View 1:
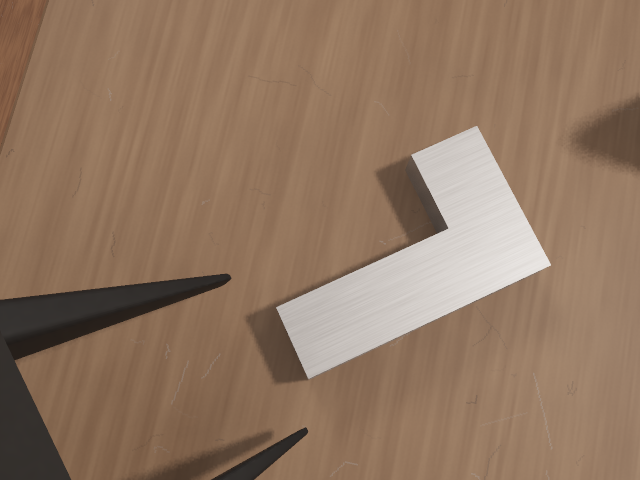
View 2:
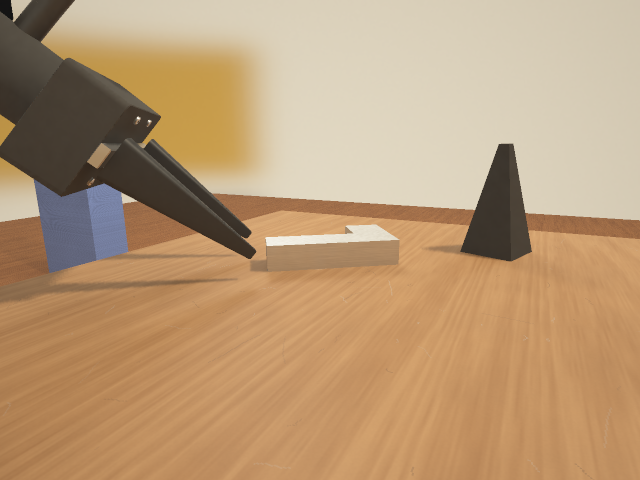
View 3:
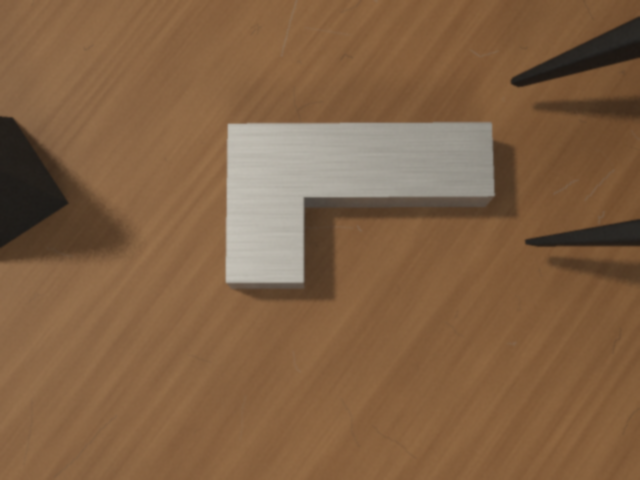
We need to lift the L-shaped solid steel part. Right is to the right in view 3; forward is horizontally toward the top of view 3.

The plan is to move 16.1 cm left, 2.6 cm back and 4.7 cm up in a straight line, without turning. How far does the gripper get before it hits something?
All the way
